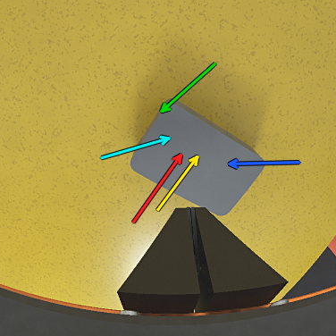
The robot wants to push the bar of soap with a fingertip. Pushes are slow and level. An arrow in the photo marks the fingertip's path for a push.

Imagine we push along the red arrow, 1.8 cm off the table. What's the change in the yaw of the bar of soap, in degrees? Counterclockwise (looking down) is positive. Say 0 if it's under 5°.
-24
